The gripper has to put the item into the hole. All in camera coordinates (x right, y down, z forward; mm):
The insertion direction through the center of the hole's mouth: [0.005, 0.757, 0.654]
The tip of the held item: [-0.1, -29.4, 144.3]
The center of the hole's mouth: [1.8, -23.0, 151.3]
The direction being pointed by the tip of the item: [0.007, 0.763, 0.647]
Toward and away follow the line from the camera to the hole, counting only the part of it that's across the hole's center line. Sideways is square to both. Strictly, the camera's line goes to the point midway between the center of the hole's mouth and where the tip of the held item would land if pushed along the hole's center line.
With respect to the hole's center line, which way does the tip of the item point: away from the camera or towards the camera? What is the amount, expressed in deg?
Towards, 0.5 degrees
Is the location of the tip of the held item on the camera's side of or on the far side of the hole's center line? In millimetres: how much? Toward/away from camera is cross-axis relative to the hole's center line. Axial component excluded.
Camera's side, 1 mm
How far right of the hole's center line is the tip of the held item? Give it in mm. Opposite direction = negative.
-2
